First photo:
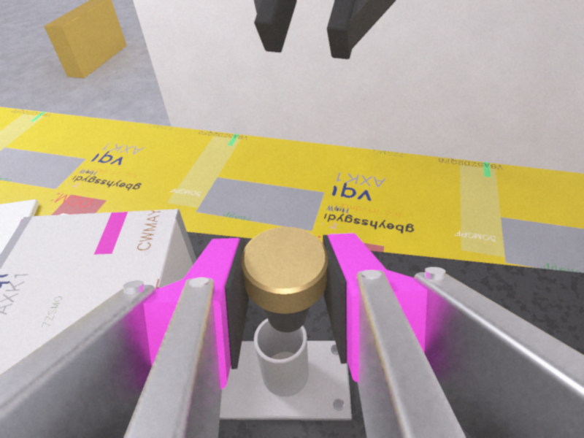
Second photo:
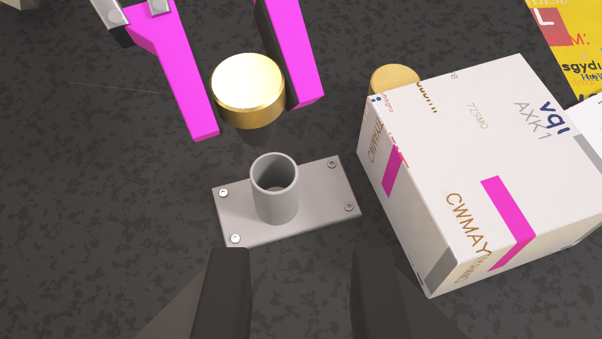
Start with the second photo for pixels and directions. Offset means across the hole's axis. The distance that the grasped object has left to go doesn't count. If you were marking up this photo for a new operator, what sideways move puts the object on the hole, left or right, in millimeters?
Right, 5.7 mm
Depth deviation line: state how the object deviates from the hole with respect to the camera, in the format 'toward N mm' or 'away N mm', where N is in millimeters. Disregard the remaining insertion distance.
away 4.9 mm
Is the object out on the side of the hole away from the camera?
Yes
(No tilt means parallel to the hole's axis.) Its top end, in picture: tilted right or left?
left
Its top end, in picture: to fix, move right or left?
right
